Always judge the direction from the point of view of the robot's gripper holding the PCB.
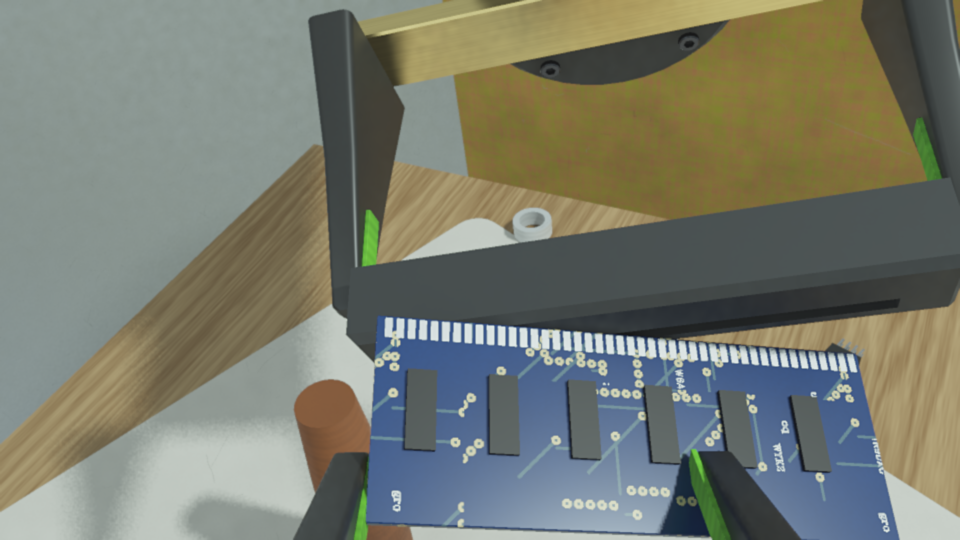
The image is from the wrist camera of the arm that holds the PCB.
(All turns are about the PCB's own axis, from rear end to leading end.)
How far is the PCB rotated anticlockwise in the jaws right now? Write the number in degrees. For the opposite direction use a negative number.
-11
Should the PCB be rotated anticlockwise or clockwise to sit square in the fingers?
Anticlockwise
